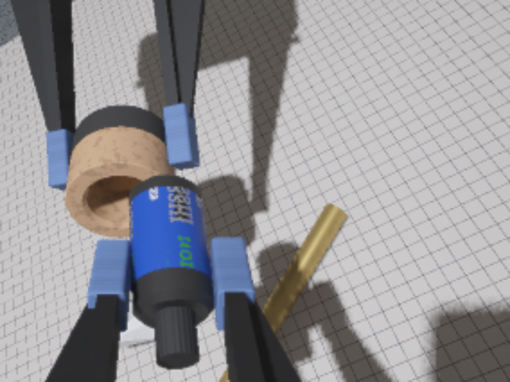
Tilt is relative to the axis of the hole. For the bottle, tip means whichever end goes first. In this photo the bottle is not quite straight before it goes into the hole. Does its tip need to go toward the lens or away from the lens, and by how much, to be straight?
Away from the lens, 6.9°
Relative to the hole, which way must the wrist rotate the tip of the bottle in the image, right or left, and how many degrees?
Right, 3.1 degrees
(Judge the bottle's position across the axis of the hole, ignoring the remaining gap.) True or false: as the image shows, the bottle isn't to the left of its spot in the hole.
True
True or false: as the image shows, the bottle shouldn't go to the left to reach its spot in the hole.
False
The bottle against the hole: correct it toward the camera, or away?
away
